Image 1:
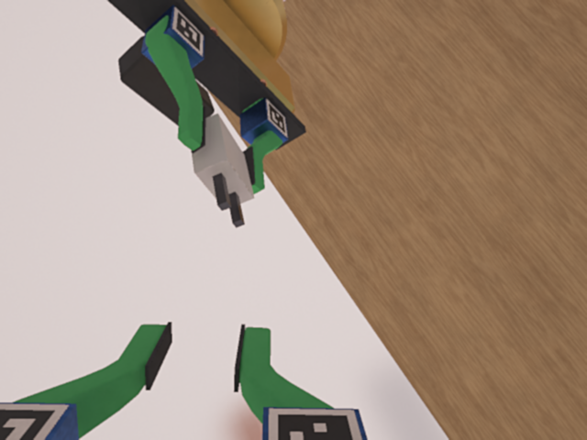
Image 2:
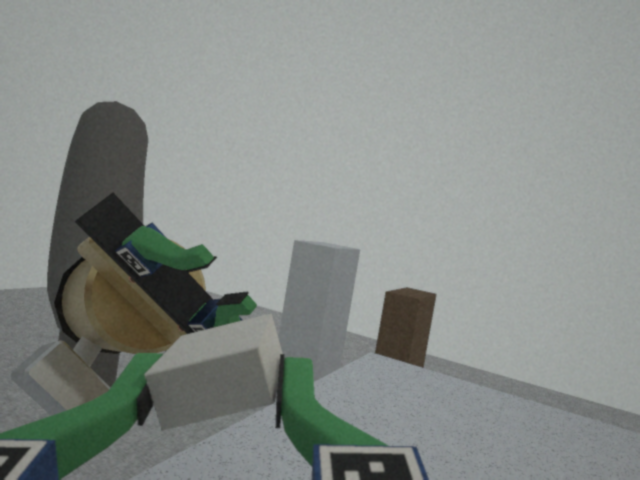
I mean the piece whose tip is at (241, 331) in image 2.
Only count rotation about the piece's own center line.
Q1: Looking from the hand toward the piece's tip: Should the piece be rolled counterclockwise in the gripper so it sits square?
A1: no
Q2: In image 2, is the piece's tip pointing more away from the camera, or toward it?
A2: away
